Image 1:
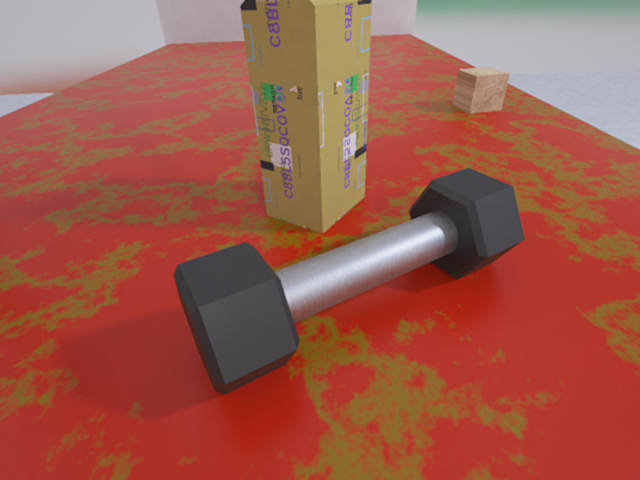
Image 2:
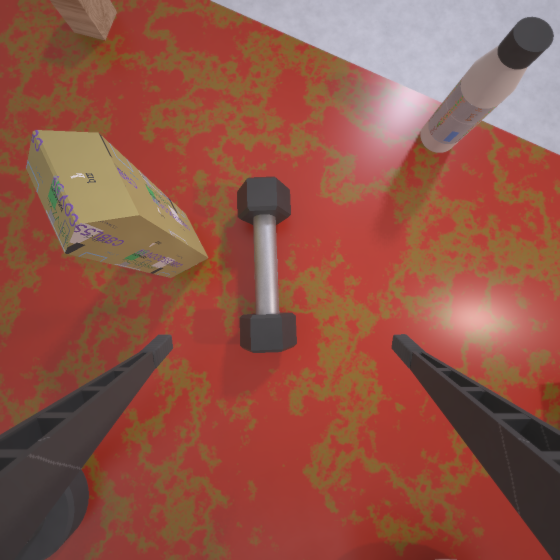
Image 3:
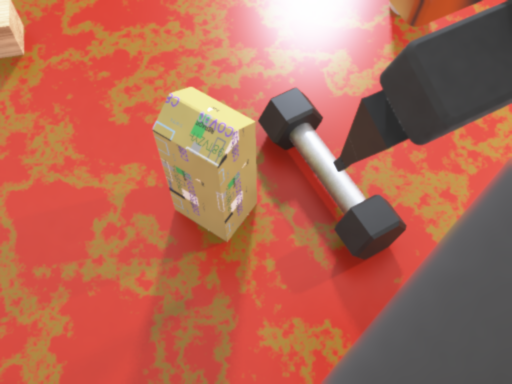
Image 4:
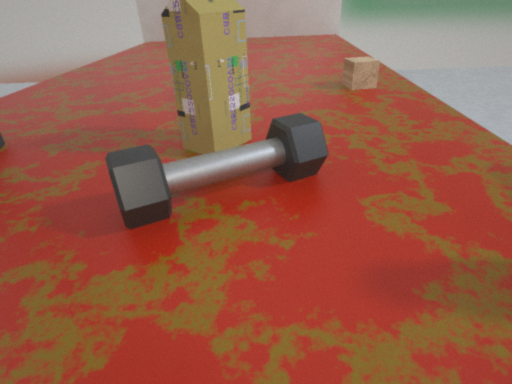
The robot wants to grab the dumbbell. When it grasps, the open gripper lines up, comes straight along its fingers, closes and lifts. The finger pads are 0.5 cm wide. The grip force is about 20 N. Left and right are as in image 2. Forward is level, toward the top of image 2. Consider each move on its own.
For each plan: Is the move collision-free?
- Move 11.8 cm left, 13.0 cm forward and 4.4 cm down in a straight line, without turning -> No.
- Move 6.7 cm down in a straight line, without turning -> Yes.
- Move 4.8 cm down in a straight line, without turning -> Yes.
